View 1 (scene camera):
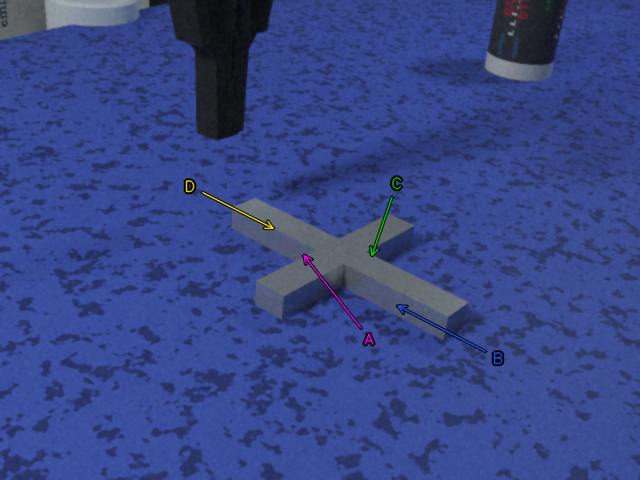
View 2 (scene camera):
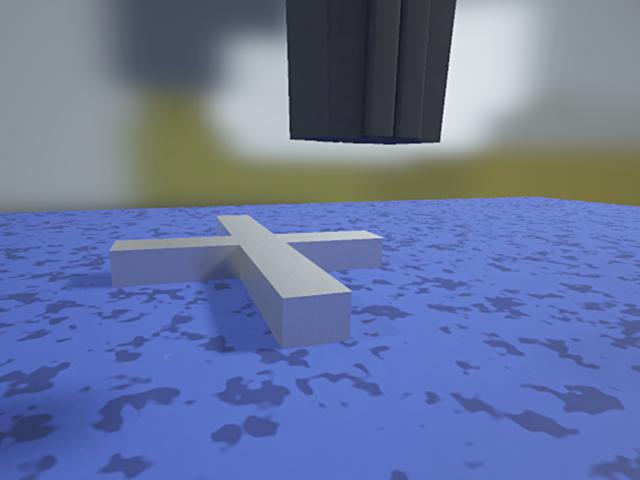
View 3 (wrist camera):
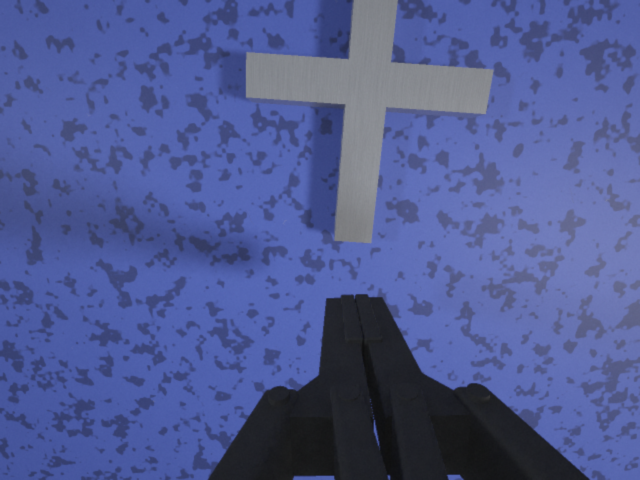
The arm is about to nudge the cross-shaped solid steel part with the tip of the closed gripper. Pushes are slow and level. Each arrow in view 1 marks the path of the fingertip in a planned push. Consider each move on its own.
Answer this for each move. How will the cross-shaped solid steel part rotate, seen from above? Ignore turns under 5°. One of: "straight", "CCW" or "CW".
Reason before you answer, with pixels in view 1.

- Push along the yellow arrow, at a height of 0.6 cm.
Center of mass: (340, 262)
Path: (202, 192) to (273, 228)
The line of the push goes through the center of mass.
That leaves almost no lever to turn it.
Answer: straight

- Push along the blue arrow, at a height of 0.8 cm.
Center of mass: (340, 262)
Path: (485, 351) to (398, 306)
Looking along the push, its line passes 1.2 cm left of the center of mass.
The fingertip meets that side 36° from head-on, so it slides along it, and the force ends up near the center of mass.
Answer: straight
